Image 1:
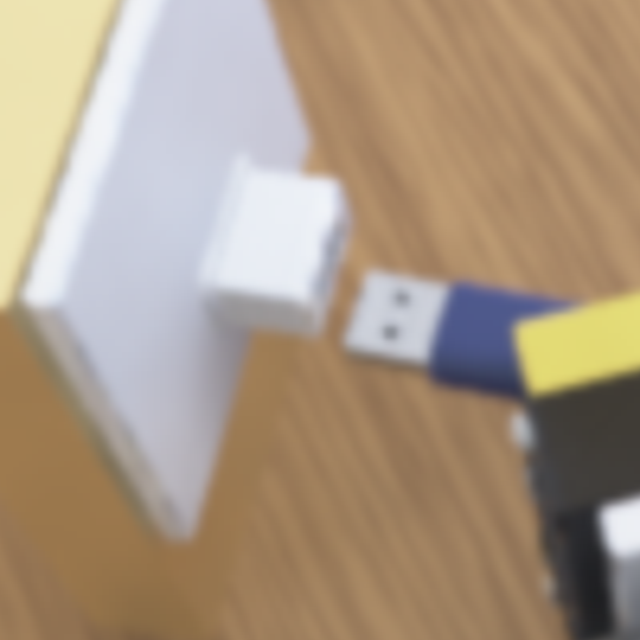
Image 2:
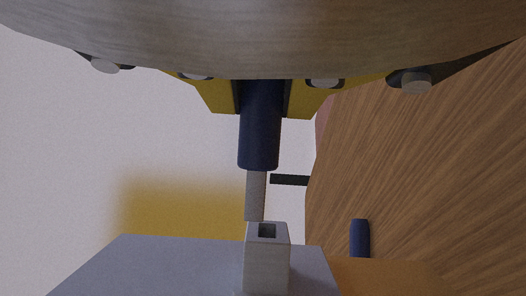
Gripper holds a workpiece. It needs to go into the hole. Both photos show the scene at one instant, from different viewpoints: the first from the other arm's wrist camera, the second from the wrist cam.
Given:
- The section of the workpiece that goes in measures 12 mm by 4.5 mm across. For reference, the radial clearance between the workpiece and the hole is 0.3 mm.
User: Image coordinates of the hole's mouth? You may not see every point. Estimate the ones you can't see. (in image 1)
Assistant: [329, 260]
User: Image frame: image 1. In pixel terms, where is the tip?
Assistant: [357, 315]
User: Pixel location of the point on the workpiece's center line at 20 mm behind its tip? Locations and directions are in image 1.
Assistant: [499, 343]
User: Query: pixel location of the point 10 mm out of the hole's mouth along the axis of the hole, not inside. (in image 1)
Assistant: [399, 270]
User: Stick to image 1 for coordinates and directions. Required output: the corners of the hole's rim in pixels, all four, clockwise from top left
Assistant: [337, 212], [343, 230], [321, 307], [315, 290]
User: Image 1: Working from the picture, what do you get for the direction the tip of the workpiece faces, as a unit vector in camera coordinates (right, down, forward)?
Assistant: [-0.98, -0.19, 0.10]
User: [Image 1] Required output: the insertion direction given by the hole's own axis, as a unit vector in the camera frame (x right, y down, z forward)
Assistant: [-0.99, -0.15, 0.08]
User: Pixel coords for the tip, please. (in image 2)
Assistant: [254, 213]
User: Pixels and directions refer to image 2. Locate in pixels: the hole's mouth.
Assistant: [267, 230]
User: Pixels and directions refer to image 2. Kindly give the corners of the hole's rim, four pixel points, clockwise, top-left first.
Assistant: [258, 222], [276, 223], [277, 238], [257, 237]
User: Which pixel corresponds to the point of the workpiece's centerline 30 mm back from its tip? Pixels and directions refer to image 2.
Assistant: [263, 88]
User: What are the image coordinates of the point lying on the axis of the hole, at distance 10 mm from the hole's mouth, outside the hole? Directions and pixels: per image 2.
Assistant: [269, 193]
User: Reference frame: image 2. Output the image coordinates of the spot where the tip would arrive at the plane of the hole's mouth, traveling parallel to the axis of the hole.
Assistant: [253, 241]
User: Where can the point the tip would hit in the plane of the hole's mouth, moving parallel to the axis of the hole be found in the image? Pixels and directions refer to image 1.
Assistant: [308, 307]
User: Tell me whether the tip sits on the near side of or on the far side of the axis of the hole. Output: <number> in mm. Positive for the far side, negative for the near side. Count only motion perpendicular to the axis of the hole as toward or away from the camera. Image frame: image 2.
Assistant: -10
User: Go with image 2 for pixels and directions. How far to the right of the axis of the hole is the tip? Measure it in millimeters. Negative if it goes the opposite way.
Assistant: -4
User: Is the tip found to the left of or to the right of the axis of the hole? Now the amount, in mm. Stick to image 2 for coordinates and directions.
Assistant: Left, 4 mm
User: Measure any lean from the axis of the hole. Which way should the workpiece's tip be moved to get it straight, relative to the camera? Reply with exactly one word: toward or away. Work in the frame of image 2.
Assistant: toward
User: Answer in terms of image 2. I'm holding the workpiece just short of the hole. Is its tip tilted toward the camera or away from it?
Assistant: Away from the camera.
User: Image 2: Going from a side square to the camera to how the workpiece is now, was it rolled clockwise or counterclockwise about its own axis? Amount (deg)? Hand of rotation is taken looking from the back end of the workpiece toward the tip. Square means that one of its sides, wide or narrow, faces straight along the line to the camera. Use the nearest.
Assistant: Clockwise, 2 degrees
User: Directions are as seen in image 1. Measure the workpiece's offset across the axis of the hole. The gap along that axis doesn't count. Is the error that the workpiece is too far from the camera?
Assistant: No
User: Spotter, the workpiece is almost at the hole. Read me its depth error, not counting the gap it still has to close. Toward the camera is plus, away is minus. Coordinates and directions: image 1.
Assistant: +7 mm
